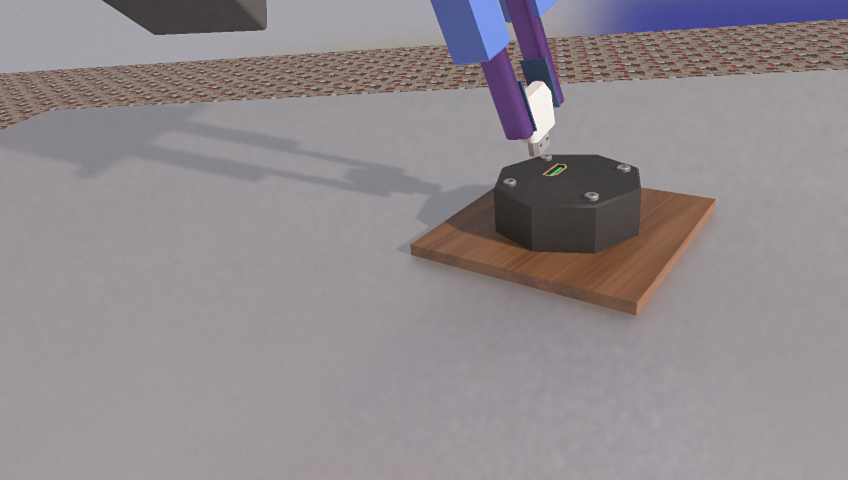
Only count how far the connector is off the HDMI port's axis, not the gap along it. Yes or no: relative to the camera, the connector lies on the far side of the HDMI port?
Yes
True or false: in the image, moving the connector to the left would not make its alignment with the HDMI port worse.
False
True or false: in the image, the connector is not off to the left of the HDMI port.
False
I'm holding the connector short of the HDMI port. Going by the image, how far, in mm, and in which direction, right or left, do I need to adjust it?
6.9 mm, right
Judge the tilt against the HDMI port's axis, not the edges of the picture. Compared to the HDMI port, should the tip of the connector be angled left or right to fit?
Left.
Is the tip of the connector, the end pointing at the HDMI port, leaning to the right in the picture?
Yes
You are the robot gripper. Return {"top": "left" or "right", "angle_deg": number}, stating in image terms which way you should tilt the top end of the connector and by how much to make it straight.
{"top": "right", "angle_deg": 7}
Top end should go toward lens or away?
away
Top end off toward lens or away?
toward
